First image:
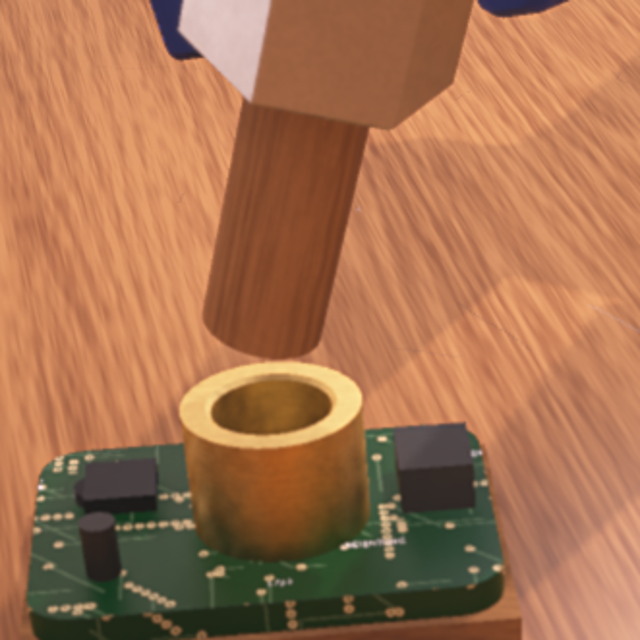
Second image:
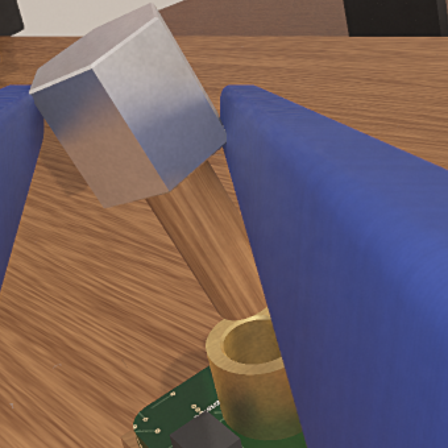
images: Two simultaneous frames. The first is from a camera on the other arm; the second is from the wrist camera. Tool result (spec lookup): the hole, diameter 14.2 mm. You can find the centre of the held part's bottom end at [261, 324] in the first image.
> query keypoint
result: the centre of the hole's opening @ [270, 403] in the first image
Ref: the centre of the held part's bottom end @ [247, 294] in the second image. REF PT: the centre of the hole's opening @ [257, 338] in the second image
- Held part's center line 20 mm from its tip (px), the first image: [294, 170]
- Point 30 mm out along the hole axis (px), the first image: [245, 157]
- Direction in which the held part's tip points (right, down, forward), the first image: [-0.27, 0.73, 0.62]
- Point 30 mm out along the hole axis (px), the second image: [226, 203]
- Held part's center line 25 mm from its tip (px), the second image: [185, 194]
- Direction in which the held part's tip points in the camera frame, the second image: [0.51, 0.82, 0.26]
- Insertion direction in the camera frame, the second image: [0.24, 0.93, 0.26]
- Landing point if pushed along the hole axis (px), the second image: [257, 338]
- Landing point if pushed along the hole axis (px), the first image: [270, 403]
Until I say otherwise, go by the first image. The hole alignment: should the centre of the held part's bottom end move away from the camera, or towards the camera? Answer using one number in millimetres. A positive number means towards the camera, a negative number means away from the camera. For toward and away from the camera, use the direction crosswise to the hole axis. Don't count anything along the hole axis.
0.0
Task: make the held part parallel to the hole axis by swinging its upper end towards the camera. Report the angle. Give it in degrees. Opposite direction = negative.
-8
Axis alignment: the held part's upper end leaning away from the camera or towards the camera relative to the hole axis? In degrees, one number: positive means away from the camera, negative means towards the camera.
-8
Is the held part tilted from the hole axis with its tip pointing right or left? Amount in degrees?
15 deg left
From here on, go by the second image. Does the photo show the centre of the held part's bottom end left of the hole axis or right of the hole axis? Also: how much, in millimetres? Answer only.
0.1 mm right
